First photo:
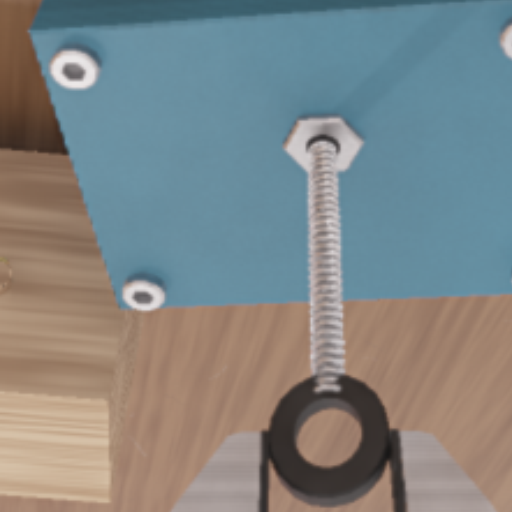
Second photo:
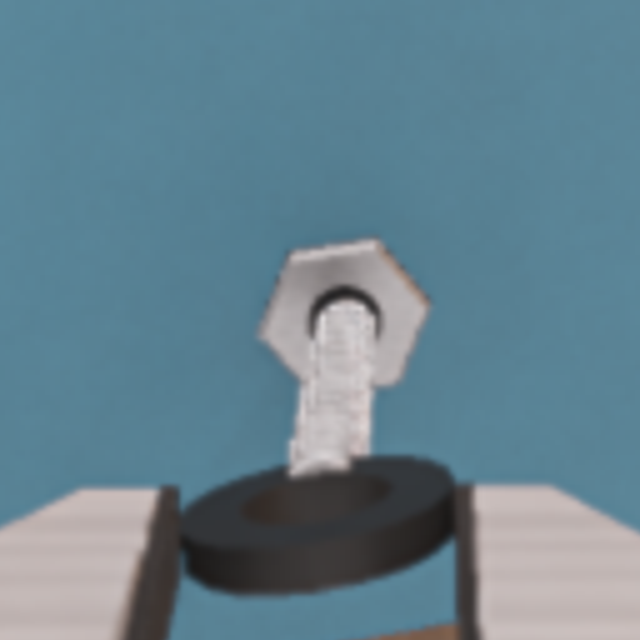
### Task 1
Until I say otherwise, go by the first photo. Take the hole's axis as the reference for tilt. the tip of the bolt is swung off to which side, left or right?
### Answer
left

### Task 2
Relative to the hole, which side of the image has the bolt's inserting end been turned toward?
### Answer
Left

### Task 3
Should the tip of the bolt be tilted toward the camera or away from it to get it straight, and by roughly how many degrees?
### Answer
Away from the camera, 5°
